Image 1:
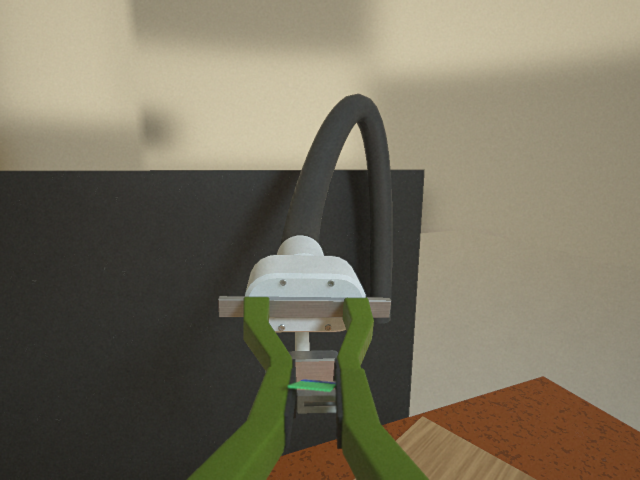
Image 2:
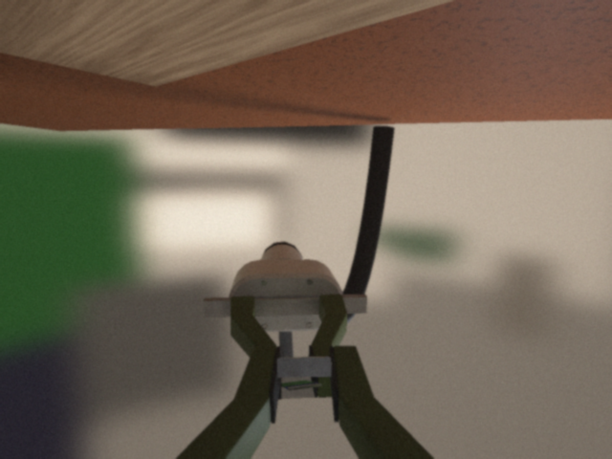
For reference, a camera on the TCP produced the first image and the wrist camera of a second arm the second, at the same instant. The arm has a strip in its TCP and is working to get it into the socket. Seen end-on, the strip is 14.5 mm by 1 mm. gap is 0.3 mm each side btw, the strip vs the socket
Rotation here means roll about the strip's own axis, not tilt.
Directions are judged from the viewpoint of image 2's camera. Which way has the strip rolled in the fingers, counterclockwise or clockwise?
counterclockwise
